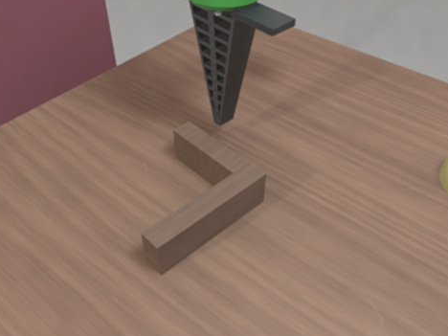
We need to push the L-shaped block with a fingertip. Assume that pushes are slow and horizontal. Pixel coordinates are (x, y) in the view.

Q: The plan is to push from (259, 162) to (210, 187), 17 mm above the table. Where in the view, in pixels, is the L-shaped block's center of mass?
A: (209, 191)

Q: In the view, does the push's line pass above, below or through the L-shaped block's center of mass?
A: Through it

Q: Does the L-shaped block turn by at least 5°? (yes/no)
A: no
